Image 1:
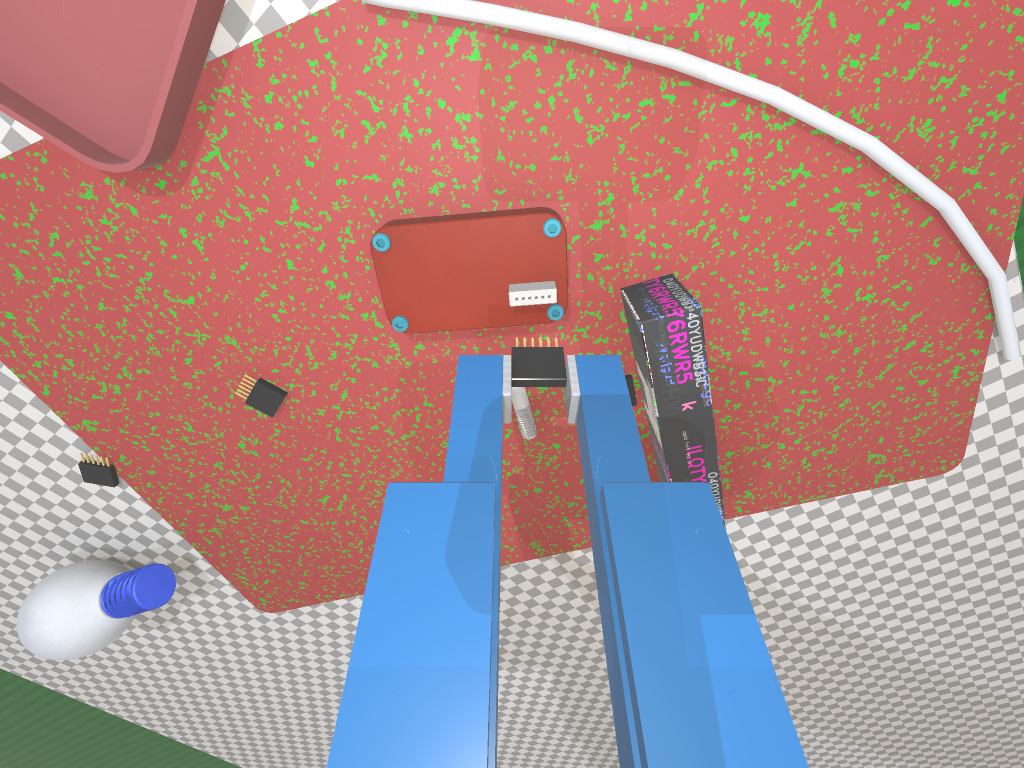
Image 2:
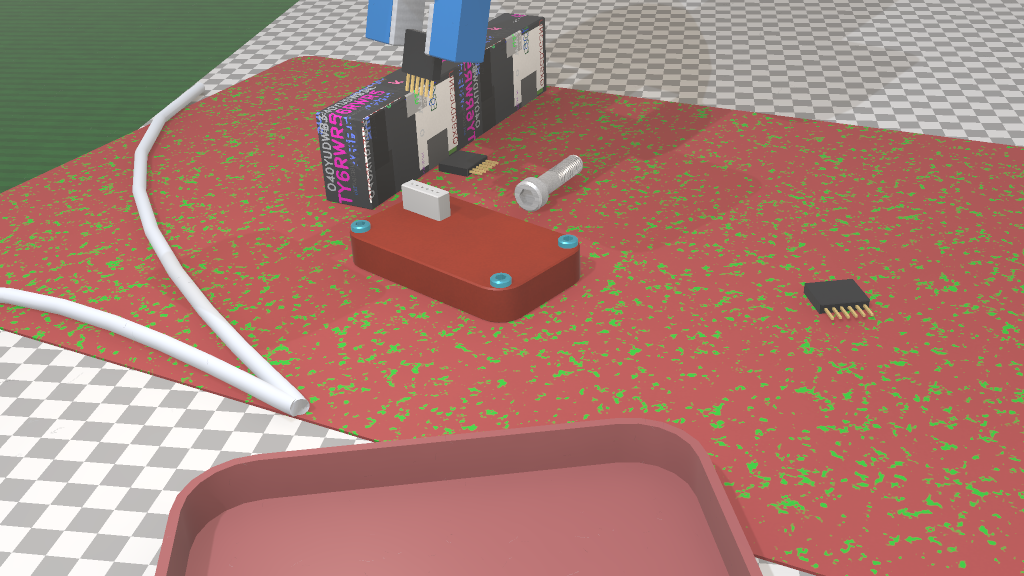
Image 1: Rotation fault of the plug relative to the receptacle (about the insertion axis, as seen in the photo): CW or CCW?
CW
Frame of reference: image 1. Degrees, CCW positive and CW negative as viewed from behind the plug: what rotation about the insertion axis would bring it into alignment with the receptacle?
5°
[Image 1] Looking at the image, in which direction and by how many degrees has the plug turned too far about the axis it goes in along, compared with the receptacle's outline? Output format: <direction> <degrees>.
clockwise 5
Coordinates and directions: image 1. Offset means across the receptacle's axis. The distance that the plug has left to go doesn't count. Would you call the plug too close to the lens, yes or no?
No
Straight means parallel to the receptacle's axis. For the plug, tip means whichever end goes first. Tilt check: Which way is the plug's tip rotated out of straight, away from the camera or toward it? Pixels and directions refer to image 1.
The tip is rotated 14° toward the camera.
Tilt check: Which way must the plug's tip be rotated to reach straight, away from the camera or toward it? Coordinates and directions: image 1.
The tip must be rotated 14° away from the camera.
